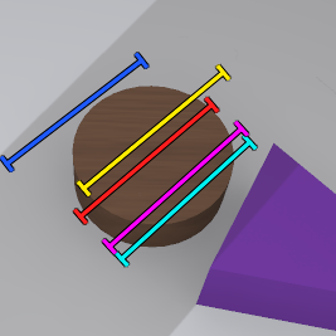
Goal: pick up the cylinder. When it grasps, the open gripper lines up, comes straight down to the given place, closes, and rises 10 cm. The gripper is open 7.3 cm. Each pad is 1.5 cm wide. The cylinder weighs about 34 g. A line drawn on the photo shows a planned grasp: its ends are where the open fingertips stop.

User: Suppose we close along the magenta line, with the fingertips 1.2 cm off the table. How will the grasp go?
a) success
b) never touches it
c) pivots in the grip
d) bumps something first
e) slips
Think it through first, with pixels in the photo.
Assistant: Open fingertips: (109, 246) and (241, 128)
Way in: clear.
The fingers overlap it by 0.8 cm from their tips.
Width at the pads: 5.8 cm
Once gripped, the pads press on it about 10° from head-on.
Weight: about 34 g
Center of mass: (151, 164), 1.4 cm horizontally from the middle of where it's gripped
The pads can hold that.
Answer: a
